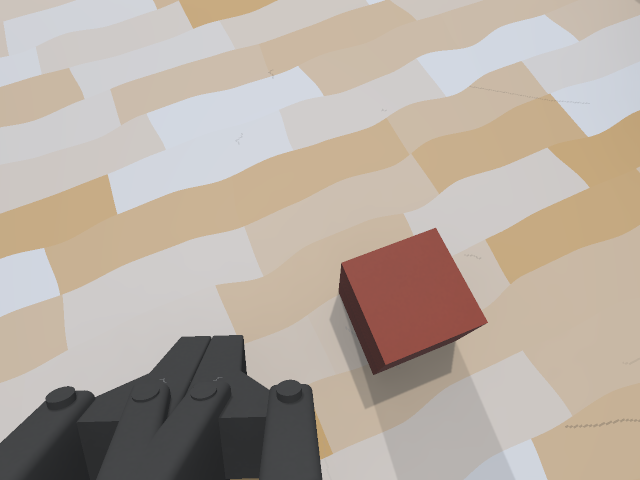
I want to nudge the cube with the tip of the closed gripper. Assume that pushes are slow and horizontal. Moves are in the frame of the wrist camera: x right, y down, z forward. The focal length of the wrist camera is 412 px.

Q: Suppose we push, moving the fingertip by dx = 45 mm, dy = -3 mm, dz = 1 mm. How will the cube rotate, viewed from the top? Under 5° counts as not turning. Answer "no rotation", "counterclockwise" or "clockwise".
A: counterclockwise
